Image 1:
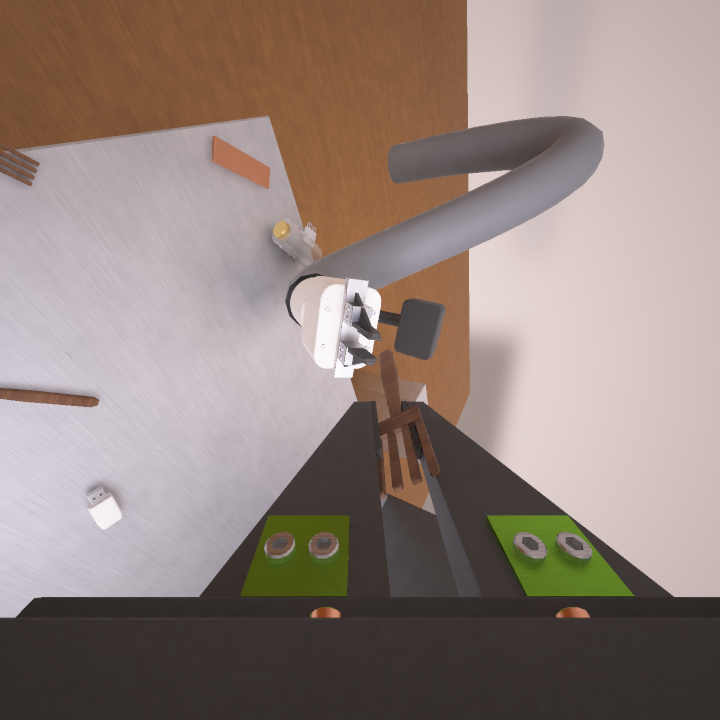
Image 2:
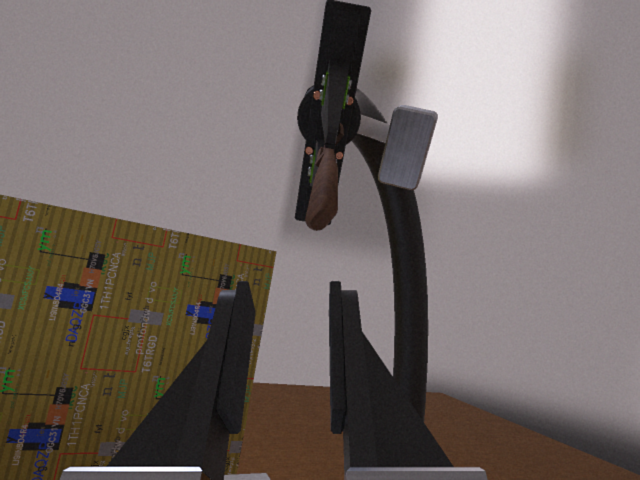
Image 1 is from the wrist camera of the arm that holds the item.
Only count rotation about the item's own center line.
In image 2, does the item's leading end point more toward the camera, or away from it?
Toward

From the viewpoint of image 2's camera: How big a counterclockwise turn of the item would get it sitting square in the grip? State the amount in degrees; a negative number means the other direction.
28.9

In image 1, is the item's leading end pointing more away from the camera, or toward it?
Away
